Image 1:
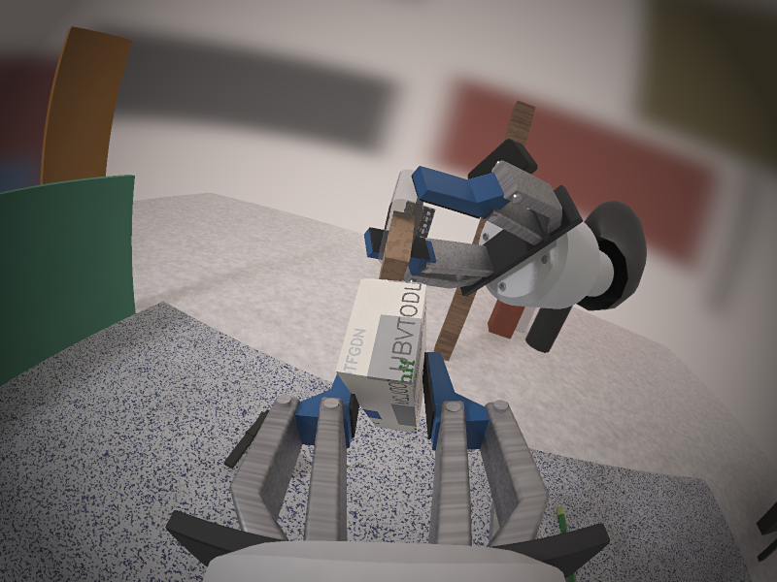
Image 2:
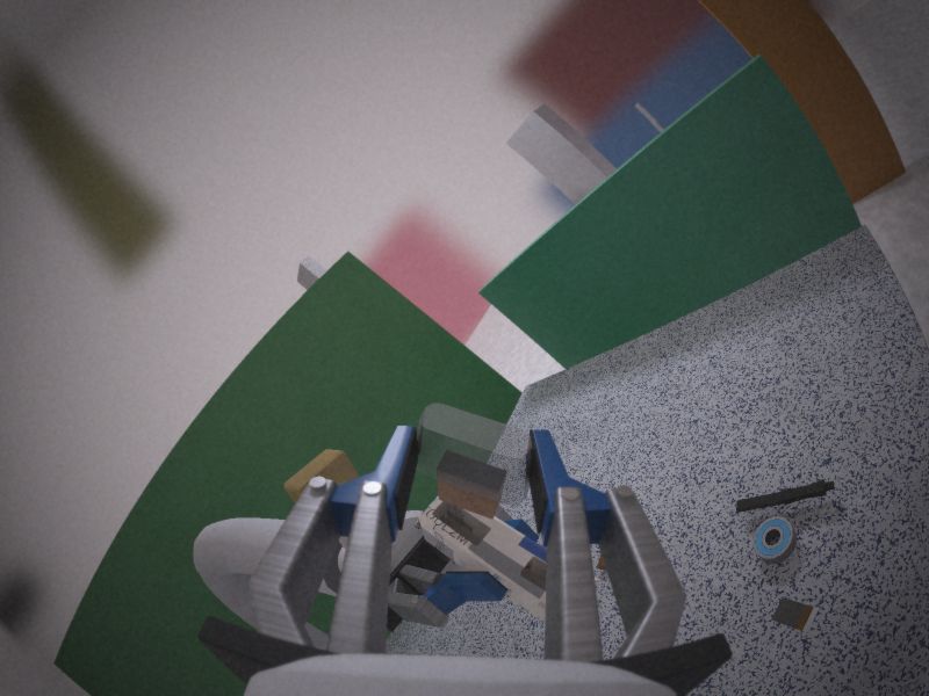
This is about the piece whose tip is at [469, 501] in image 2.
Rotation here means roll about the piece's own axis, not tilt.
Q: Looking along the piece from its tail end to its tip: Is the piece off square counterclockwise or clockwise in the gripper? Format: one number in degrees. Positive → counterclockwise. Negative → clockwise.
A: -20
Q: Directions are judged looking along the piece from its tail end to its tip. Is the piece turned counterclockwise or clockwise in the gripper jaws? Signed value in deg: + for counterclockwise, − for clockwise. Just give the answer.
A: -20
